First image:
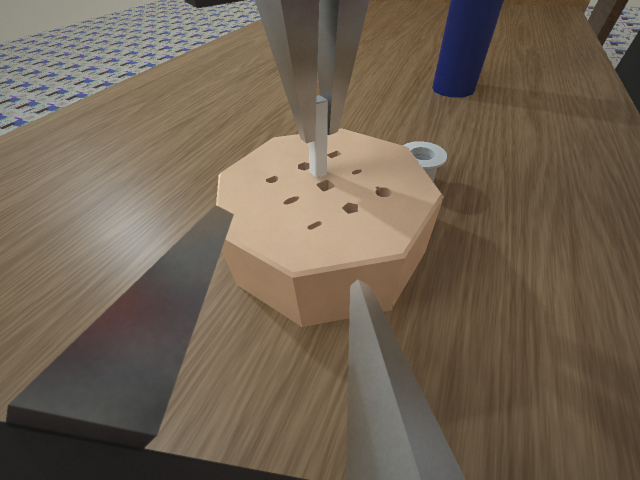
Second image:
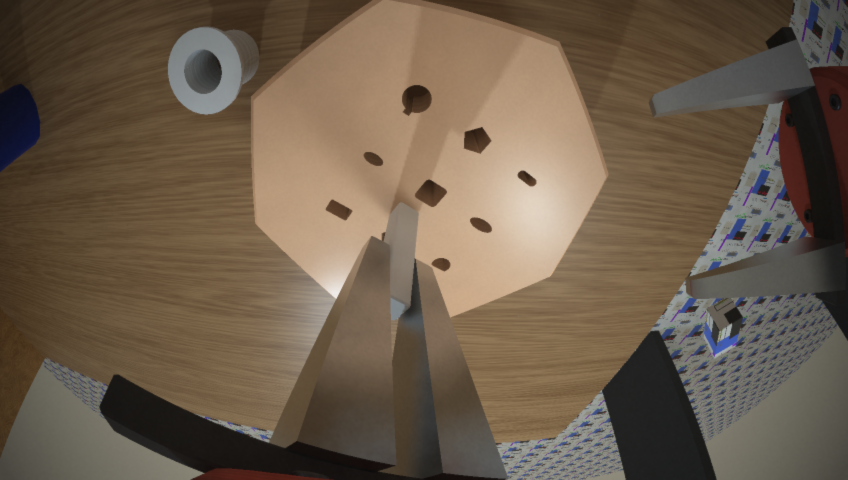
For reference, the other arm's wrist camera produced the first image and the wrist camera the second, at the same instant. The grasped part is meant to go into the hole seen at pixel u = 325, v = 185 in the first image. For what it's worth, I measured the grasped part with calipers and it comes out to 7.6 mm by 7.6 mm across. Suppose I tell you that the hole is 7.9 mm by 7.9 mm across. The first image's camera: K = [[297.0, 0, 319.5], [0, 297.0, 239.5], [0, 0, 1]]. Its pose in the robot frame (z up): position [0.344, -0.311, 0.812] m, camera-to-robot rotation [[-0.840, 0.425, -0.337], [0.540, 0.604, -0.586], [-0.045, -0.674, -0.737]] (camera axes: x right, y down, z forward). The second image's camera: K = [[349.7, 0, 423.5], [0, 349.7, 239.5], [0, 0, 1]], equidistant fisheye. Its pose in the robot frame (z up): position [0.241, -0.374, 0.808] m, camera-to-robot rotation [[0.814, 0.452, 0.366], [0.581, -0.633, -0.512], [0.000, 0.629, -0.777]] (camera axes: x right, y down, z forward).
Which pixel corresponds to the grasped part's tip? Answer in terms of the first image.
(318, 173)

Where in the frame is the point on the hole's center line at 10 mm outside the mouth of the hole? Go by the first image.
(325, 169)

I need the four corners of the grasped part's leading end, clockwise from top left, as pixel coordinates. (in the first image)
(310, 172), (320, 168), (326, 174), (316, 178)

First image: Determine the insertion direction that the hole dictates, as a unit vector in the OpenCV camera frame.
[0.05, 0.67, 0.74]

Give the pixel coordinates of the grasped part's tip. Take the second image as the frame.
(404, 214)

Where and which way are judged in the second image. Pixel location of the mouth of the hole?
(430, 193)

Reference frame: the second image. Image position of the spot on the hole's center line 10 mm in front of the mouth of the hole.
(431, 211)

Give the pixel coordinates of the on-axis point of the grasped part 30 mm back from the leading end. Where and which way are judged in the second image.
(393, 279)

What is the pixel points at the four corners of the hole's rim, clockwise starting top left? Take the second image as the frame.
(427, 178), (448, 191), (433, 208), (413, 196)

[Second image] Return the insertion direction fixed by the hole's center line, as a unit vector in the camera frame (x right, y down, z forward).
[0.00, -0.63, 0.78]

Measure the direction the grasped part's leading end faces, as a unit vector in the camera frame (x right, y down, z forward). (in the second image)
[0.04, -0.61, 0.79]

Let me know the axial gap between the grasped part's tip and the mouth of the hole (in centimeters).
0.0 cm

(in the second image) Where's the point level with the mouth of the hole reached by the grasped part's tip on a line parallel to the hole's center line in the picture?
(404, 214)

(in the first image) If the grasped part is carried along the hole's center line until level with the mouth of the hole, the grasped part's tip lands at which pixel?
(318, 173)

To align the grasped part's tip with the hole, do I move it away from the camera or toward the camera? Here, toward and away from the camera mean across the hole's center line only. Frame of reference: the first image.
toward

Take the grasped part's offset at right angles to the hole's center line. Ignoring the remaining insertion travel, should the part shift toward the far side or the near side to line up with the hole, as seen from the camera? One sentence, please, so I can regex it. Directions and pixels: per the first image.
It should shift toward the near side.

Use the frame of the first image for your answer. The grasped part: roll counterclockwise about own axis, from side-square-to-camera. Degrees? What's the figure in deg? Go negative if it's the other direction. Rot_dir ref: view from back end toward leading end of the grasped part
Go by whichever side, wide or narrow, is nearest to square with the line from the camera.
32.1

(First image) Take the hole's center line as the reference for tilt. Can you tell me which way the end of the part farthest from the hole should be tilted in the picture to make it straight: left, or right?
Left

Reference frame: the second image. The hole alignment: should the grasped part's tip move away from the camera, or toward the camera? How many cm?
toward, 0.8 cm

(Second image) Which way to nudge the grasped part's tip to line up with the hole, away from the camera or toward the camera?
toward

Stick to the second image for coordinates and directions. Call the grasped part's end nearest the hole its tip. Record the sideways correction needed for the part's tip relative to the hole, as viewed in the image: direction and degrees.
Left, 2.4°

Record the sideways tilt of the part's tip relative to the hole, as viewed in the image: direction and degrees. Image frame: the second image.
Right, 2.4°
